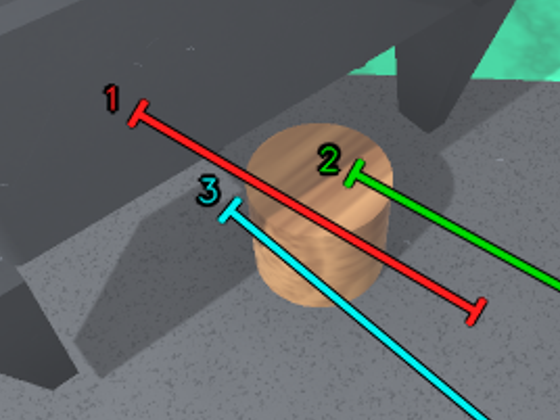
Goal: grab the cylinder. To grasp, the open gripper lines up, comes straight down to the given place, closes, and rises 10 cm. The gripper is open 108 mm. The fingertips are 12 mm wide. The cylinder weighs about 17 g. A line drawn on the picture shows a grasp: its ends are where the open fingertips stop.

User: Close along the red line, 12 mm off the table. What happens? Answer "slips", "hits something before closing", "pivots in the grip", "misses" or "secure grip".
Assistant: secure grip
